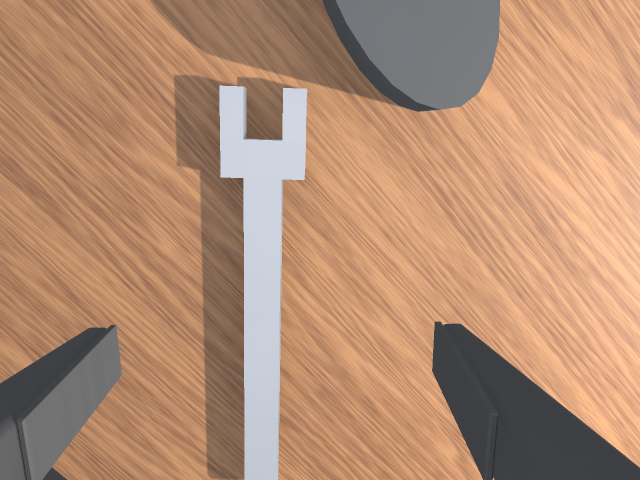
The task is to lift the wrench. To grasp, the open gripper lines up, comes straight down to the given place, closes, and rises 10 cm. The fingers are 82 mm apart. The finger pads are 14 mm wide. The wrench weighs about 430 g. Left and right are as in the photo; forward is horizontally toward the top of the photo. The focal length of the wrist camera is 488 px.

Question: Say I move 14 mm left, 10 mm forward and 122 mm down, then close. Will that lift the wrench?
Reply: No.

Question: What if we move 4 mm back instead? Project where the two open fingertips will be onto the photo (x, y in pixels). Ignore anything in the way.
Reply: (121, 364) and (432, 360)

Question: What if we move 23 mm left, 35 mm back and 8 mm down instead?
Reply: (64, 446) and (343, 442)
